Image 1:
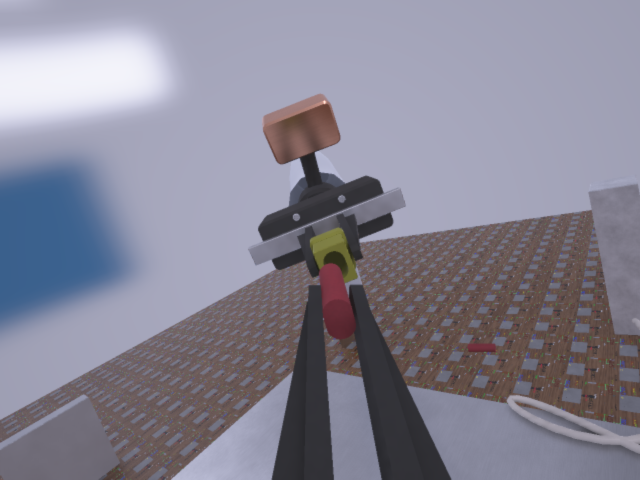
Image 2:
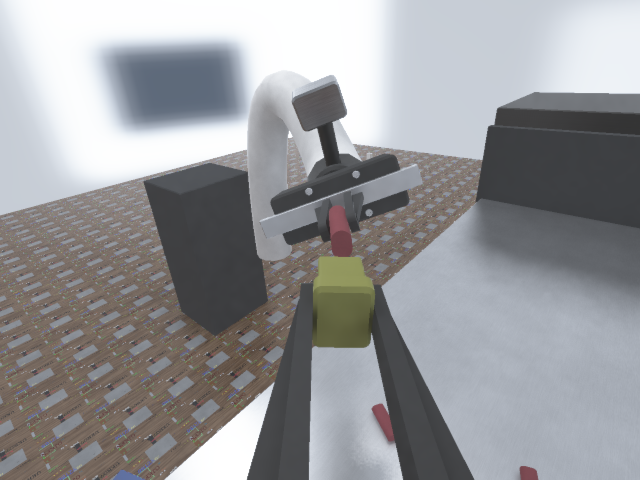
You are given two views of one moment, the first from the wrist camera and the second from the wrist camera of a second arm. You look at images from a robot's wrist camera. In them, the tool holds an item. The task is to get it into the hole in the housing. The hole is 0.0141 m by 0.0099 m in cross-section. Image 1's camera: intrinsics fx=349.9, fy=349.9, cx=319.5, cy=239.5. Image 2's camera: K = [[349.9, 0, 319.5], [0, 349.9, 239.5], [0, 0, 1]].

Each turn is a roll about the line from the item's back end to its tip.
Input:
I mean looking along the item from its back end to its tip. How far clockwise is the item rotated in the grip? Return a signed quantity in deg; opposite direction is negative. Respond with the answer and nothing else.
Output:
-15
